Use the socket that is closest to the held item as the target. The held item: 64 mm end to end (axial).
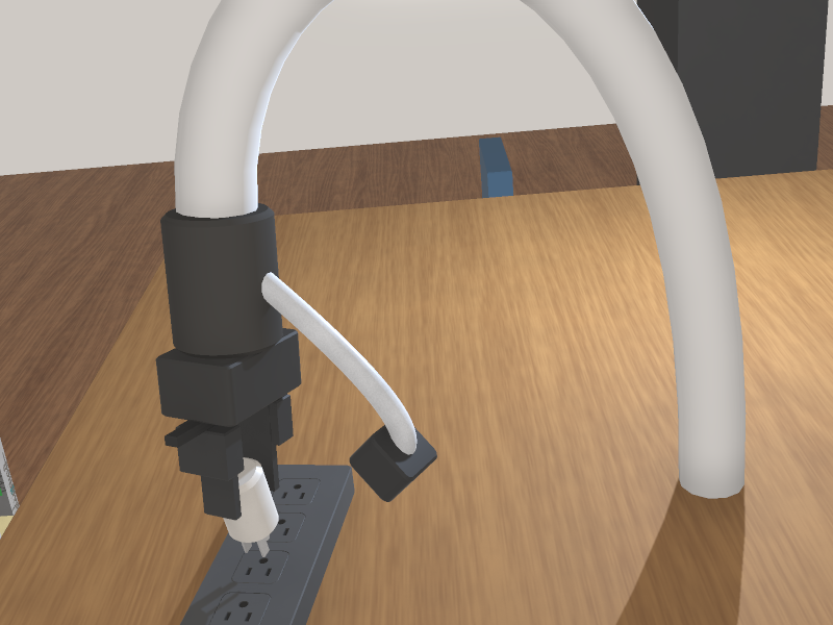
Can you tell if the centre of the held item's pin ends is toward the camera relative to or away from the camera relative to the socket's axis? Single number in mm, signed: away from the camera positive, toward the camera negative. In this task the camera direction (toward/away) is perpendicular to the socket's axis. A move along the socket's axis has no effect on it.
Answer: -1.2
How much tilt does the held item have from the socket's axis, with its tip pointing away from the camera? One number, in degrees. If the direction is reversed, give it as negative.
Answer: 11
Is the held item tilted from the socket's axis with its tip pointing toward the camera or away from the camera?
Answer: away
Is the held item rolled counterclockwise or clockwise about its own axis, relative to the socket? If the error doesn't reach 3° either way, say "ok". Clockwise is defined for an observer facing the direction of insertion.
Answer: clockwise
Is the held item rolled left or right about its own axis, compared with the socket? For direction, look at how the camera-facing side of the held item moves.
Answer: left
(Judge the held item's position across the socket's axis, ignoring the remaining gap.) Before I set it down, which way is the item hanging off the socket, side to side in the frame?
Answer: Right
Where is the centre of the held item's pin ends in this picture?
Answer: [261, 545]
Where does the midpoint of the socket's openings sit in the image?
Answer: [260, 566]
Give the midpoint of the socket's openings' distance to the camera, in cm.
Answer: 69.1 cm
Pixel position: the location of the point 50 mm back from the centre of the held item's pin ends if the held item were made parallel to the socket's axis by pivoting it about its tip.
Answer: [249, 477]
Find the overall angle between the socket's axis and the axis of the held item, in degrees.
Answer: 13°
